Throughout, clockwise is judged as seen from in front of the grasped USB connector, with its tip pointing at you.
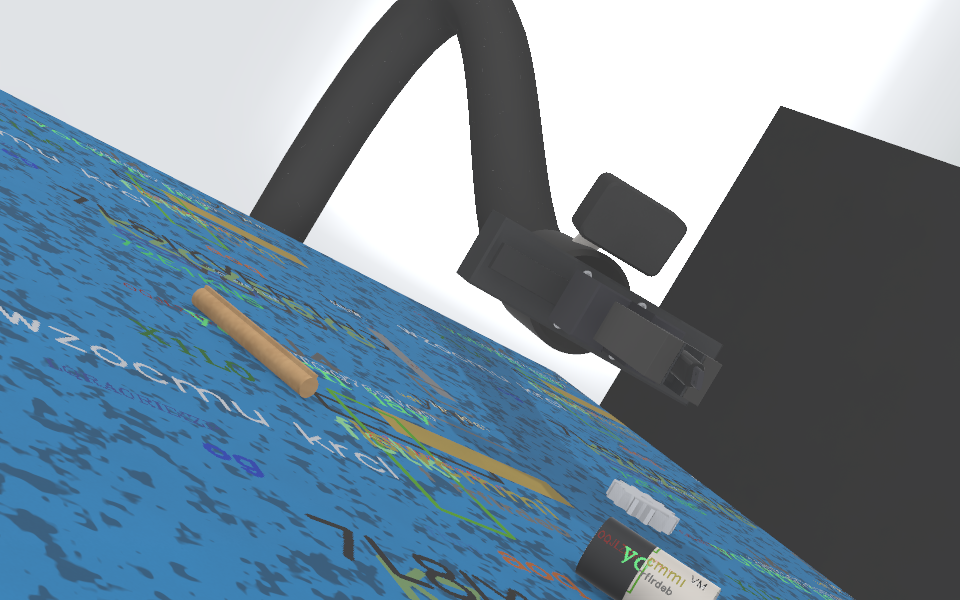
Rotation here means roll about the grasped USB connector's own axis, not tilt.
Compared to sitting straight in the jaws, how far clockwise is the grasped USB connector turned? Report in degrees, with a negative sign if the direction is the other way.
-22
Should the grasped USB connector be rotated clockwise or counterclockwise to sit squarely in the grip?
Clockwise
